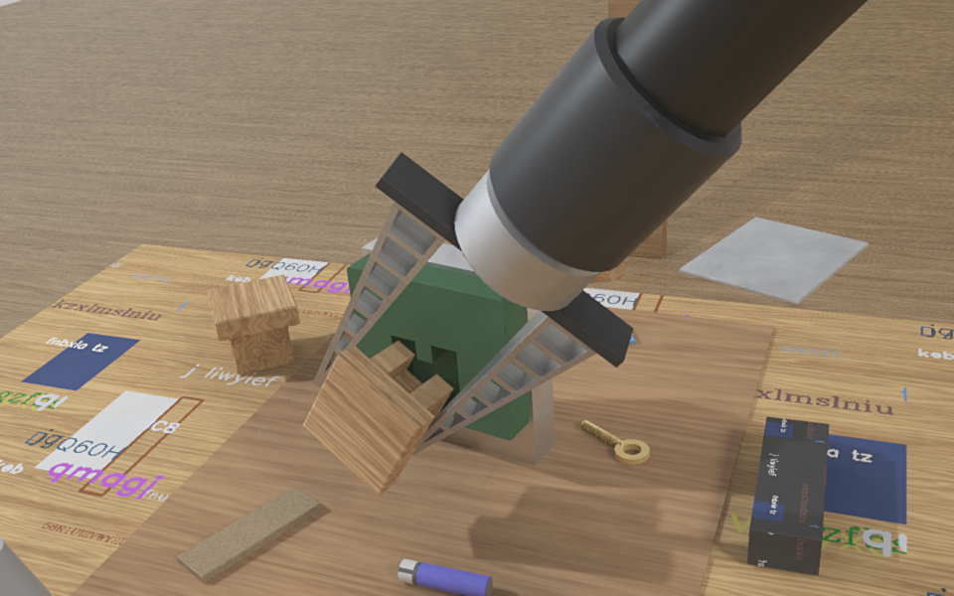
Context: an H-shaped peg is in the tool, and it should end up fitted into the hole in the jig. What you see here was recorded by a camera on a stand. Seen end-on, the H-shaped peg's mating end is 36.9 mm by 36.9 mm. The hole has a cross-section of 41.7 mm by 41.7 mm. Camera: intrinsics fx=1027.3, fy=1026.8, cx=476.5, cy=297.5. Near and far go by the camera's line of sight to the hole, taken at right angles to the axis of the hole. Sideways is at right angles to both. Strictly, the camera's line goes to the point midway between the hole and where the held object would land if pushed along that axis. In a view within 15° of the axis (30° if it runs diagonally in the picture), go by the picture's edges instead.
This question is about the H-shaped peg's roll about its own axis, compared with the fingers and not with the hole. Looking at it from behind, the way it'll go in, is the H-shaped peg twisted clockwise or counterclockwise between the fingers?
counterclockwise
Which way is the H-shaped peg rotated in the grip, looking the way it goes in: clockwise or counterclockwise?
counterclockwise
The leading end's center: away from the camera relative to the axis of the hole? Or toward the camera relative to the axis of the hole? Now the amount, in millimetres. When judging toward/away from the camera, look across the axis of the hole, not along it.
Toward, 17 mm
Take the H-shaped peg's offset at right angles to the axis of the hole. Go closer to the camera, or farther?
Farther.
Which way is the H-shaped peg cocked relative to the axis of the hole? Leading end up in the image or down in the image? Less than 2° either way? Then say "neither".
Down
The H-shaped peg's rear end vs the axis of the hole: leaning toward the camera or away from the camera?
Toward
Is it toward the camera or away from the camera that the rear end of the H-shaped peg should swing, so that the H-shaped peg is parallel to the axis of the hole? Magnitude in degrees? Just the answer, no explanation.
Away, 4°
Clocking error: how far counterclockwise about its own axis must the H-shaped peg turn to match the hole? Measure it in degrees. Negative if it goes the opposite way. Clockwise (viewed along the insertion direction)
+30
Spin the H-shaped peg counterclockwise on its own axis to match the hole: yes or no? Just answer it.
Yes
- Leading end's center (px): (411, 388)
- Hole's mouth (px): (426, 377)
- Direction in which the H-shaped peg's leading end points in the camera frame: [0.53, -0.34, 0.78]
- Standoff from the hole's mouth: 28 mm
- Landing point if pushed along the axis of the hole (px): (443, 362)
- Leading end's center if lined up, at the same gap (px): (395, 403)
